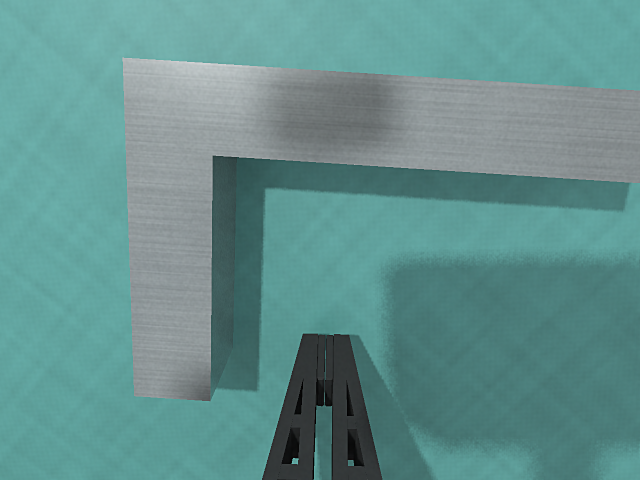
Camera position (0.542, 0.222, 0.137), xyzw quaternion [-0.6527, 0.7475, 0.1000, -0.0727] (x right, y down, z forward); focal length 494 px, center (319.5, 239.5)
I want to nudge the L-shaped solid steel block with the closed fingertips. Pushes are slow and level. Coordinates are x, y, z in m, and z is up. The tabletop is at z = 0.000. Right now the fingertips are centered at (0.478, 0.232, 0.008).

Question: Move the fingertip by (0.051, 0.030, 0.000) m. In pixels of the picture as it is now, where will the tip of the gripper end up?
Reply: (185, 187)

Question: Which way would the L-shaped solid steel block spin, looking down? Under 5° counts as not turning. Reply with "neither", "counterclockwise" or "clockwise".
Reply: clockwise

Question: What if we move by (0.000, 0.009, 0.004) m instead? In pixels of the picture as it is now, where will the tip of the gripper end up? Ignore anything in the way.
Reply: (293, 359)

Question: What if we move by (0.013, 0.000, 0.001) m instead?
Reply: (319, 309)
